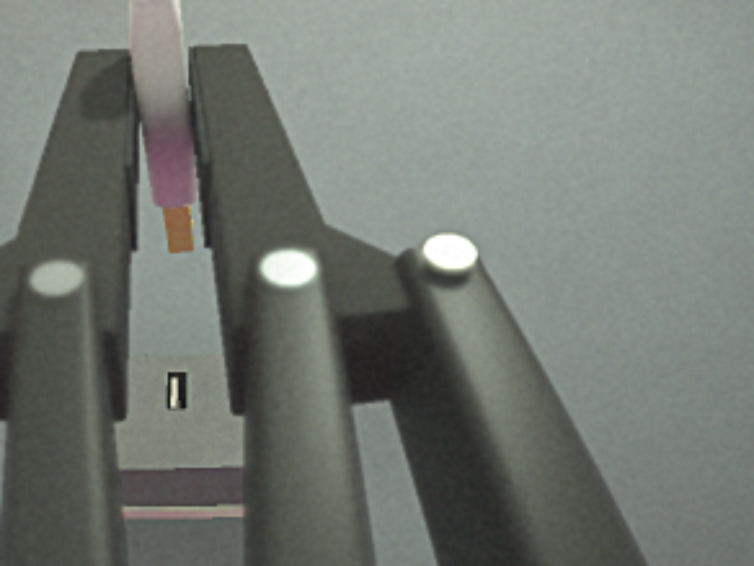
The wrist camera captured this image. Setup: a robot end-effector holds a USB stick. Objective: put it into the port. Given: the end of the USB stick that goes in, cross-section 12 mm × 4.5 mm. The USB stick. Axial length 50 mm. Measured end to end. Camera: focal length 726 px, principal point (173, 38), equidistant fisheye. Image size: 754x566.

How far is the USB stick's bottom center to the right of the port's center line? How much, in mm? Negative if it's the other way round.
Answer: 3.6
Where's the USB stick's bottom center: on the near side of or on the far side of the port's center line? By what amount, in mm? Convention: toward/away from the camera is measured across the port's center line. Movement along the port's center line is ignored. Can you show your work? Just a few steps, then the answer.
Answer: Bottom at (180, 229), port at (177, 390)
Gap along the axis ≈ 69.6 mm
Pushed straight in, it lands at (195, 439)
Its miss has a component of 49.8 px to the near side
Scale that way ≈ 3.12 px/mm
Offset = 49.8 / 3.12 = 16.0 mm
Final answer: near side, 16.0 mm
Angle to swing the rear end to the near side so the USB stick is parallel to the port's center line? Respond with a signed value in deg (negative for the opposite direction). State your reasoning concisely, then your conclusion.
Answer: If it were straight, the USB stick would be seen about 50° from end-on
It's seen about 45° from end-on
Its rear end leans 50 - 45 = 5° to the near side, so its bottom points to the far side
Final answer: -5
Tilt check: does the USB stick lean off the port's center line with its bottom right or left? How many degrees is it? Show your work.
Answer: Bottom at (180, 229)
30 mm back along its center line: (163, 93)
If it were straight, that would be at (169, 85)
The difference has a component of 6.6 px left
At about 6.32 px/mm, that's 6.6 / 6.32 = 1.0 mm
Its rear end leans asin(1.0 / 30) = 2° that way, so its bottom points right
Final answer: right, 2°
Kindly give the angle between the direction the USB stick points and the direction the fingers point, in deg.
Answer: 82°
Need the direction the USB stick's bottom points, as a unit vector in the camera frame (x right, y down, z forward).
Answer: [0.09, 0.86, 0.50]
